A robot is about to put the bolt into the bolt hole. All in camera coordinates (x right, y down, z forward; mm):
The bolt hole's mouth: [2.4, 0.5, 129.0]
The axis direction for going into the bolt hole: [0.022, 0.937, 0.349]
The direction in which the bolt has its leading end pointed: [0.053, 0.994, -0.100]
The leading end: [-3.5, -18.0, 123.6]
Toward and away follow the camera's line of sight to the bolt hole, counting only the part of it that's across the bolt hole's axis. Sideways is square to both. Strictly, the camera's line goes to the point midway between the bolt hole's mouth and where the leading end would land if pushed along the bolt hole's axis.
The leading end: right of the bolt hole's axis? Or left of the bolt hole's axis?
left
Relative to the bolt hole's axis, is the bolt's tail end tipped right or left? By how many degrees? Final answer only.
1.6 deg left
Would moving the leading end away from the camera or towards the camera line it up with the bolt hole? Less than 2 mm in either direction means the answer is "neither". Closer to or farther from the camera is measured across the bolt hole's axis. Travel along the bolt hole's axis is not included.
neither
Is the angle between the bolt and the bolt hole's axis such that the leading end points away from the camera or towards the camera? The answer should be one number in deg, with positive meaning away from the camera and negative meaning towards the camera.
-26.2
